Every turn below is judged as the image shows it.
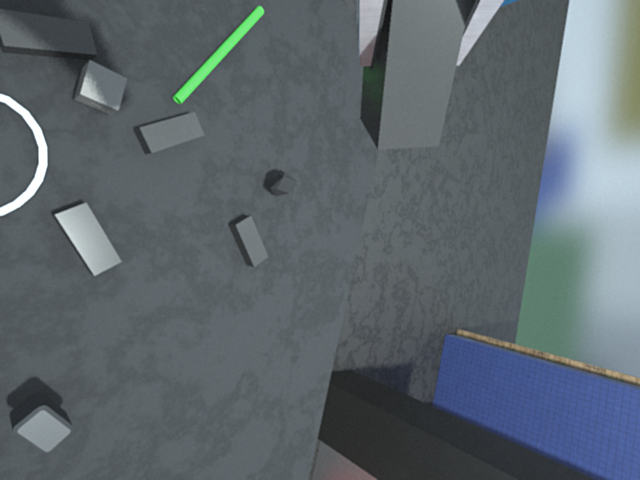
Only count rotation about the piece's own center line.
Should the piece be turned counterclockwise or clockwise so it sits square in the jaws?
clockwise
